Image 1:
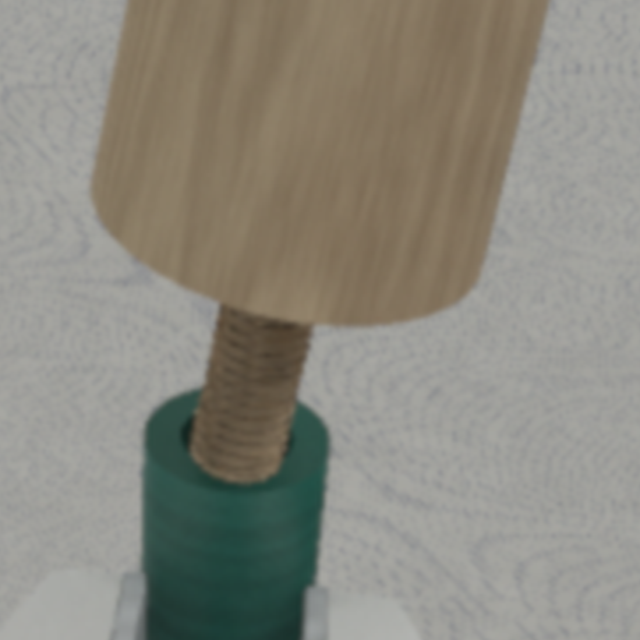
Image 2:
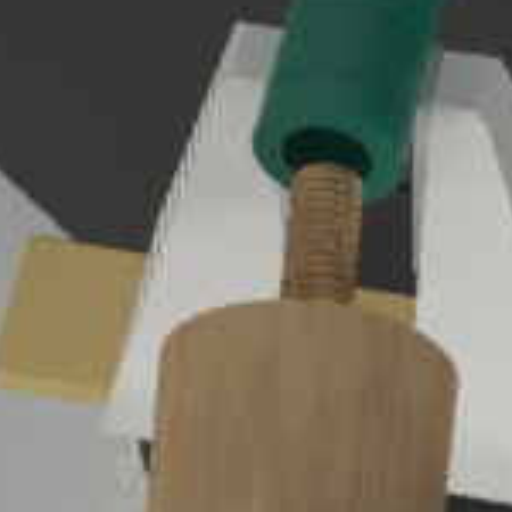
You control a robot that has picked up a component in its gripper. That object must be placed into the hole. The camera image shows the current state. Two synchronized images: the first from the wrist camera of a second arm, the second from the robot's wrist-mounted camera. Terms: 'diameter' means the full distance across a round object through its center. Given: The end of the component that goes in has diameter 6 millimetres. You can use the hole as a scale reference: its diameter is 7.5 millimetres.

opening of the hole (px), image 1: (237, 435)
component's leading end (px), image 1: (235, 454)
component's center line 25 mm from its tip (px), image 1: (317, 95)
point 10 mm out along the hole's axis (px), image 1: (245, 303)
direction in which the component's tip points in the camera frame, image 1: [-0.20, 0.80, 0.57]
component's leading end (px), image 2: (327, 184)
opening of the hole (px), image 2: (326, 157)
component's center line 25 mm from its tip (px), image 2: (299, 465)
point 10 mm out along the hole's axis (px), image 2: (299, 261)
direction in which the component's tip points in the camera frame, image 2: [0.09, -0.90, 0.42]
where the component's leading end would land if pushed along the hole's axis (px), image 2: (328, 179)
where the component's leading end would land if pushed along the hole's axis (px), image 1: (235, 461)

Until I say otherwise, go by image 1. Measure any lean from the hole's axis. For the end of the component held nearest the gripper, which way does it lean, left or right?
right

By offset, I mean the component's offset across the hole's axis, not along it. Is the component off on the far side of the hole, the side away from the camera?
No

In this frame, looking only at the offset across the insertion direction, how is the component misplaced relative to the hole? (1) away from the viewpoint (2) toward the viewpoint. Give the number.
2

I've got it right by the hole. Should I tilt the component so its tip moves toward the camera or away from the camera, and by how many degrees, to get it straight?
Tip toward the camera, 1.7°

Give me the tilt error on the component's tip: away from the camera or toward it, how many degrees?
Away from the camera, 1.7°
